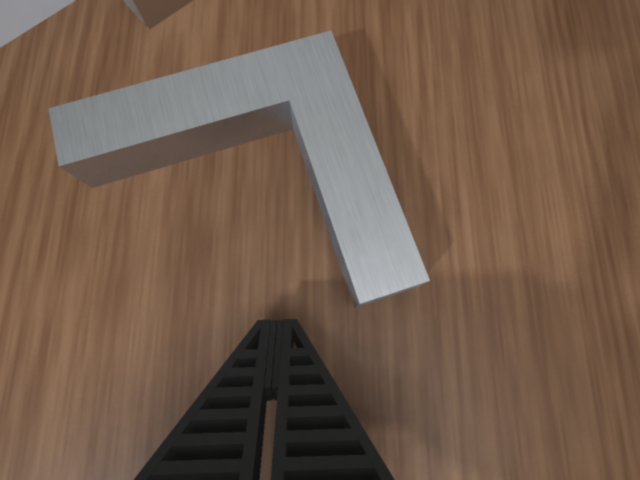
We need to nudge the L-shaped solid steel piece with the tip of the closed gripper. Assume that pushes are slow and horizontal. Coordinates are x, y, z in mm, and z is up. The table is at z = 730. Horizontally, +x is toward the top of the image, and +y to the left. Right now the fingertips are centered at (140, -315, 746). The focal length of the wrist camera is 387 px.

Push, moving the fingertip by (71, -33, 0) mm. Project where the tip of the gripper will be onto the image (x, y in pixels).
(368, 142)

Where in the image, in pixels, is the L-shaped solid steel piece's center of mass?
(267, 144)

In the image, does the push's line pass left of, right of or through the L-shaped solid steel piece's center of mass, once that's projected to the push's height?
Right of it

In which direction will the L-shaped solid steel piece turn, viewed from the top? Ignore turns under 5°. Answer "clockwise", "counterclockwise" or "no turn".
counterclockwise

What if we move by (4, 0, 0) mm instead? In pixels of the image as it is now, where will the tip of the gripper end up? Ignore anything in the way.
(278, 315)

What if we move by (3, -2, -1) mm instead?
(285, 317)
